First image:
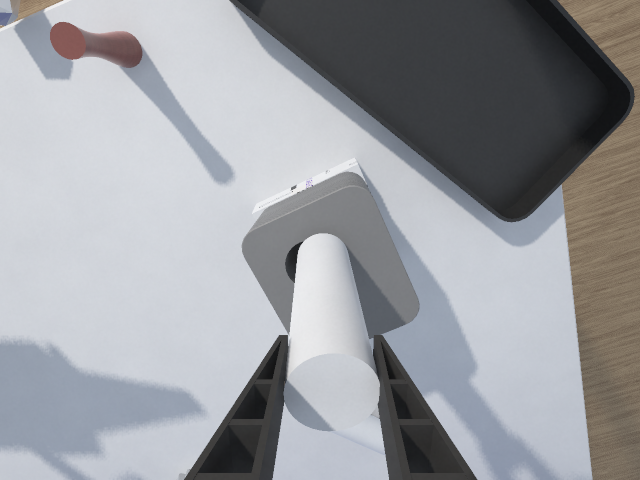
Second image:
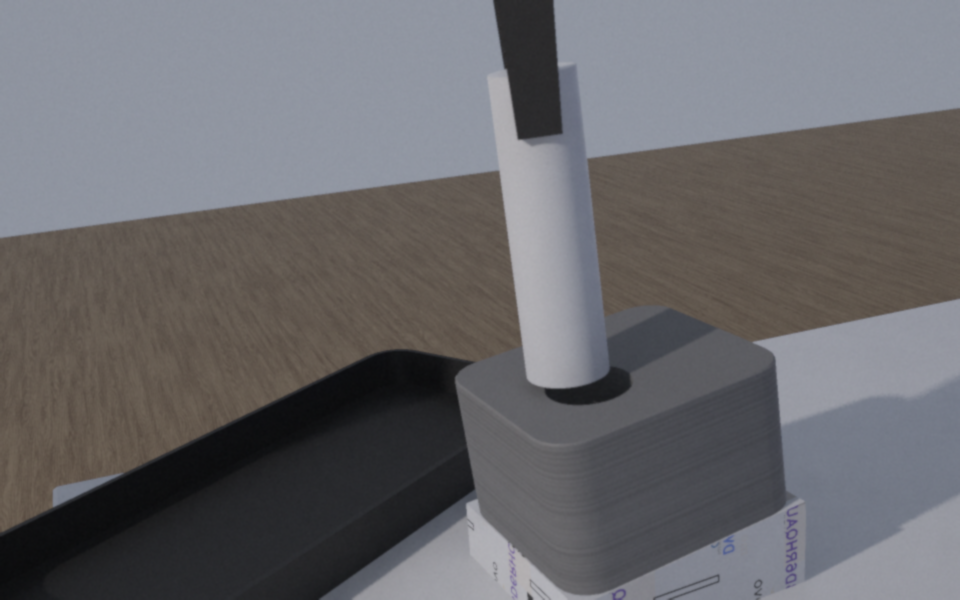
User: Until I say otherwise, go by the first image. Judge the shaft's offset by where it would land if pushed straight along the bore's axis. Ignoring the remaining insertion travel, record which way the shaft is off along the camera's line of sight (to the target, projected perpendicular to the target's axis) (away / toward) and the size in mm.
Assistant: Toward, 6.1 mm
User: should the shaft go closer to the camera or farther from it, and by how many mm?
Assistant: farther from the camera, 6.1 mm
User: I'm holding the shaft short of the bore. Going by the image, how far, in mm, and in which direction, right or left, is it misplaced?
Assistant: 5.5 mm, right
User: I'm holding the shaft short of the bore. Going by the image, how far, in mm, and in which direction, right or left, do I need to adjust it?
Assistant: 5.5 mm, left
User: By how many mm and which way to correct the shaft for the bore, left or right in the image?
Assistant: 5.5 mm left
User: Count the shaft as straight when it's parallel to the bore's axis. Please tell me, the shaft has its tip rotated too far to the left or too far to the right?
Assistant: Too far to the left.
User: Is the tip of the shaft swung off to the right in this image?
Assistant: No.
